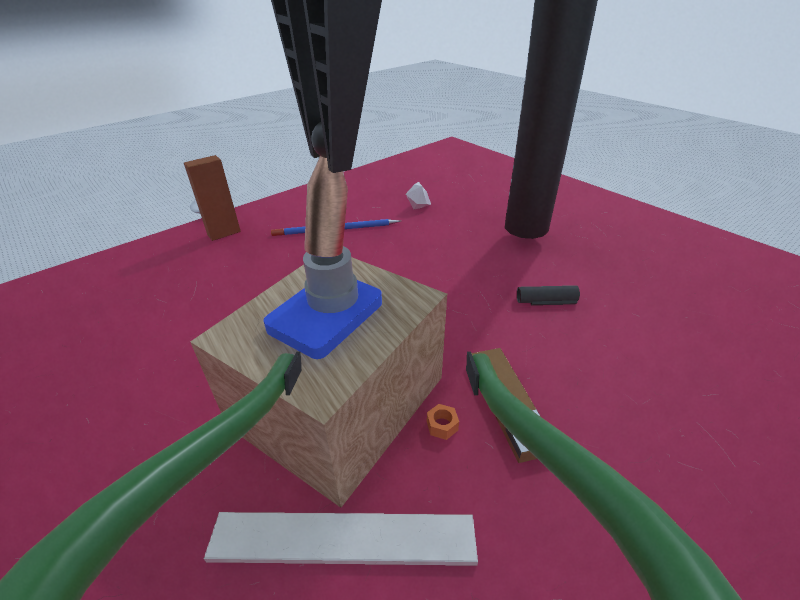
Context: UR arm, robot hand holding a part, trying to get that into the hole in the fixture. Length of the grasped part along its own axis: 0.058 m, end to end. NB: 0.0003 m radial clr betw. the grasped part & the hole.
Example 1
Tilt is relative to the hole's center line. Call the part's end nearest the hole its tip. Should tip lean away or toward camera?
away

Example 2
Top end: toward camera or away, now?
away

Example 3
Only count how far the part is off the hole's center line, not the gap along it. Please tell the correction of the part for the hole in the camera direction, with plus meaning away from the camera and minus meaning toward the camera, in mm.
+32.5 mm

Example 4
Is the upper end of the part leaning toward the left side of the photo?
No

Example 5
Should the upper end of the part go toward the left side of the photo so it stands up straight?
Yes
